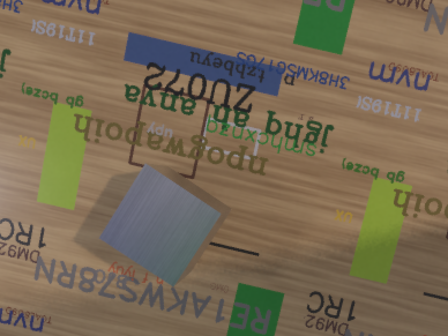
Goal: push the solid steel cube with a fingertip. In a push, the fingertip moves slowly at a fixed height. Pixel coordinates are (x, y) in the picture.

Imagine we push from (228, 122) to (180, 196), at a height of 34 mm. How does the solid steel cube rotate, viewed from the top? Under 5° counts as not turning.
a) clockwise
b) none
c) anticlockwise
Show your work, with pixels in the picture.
In the picture, it goes mostly down.
The center of mass is at (170, 222). Projected to the push's height, it's at (164, 224).
The push's line passes through the center of mass.
Pushing down, through the center of mass, slides it with almost no turn.
Answer: b
